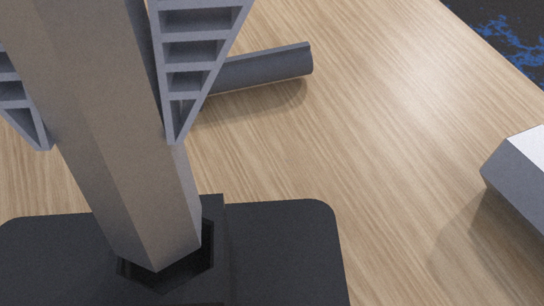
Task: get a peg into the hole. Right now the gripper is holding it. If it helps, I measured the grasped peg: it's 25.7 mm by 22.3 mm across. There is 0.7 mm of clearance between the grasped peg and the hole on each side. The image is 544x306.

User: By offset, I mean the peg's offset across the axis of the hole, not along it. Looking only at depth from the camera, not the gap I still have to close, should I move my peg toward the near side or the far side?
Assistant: Toward the near side.
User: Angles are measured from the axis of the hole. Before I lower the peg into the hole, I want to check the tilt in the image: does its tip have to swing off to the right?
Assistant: No
